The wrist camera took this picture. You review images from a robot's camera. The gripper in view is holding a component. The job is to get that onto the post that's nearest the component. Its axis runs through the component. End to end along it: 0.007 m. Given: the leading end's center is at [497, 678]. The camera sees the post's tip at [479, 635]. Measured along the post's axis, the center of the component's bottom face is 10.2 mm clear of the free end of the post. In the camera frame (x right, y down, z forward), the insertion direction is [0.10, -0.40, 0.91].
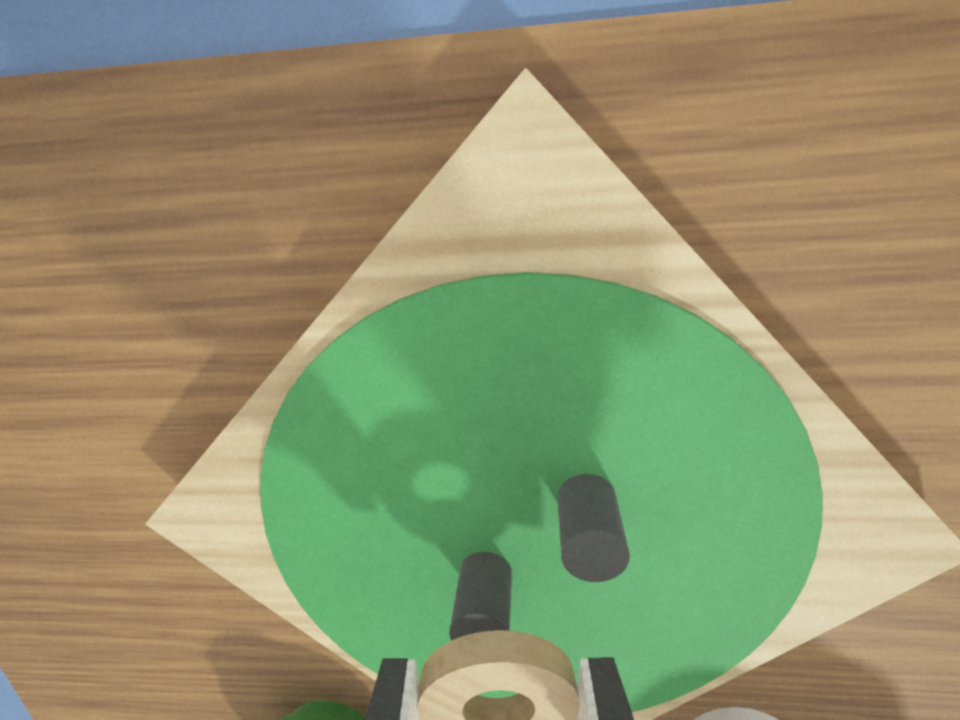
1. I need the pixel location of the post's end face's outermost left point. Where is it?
[449, 632]

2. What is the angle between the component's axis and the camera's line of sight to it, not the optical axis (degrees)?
60°

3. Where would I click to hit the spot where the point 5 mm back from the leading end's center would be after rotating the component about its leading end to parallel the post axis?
[495, 700]

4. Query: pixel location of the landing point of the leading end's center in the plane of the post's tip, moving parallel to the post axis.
[500, 636]

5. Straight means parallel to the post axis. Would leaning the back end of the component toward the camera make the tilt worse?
No

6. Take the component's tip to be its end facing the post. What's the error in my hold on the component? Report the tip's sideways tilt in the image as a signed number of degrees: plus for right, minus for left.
-7°

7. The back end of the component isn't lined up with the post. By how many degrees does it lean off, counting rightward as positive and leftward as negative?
+7°

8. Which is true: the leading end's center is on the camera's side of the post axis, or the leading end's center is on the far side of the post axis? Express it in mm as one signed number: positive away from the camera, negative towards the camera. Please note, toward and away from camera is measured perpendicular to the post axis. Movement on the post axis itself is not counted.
-1
